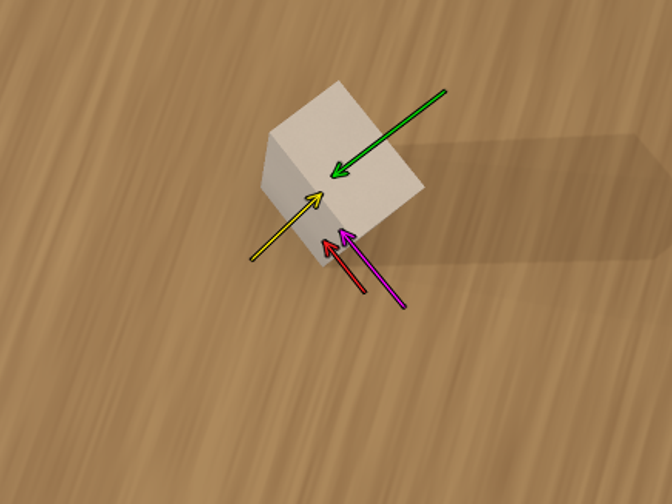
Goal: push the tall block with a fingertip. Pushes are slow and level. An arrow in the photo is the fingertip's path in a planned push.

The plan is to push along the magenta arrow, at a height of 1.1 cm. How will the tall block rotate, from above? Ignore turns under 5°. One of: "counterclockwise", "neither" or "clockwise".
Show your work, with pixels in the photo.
The push goes from (403, 306) to (341, 231).
In the photo, it goes mostly up.
The center of mass is at (329, 187). Projected to the push's height, it's at (319, 203).
The push's line passes through the center of mass.
Pushing up, through the center of mass, slides it with almost no turn.
Answer: neither
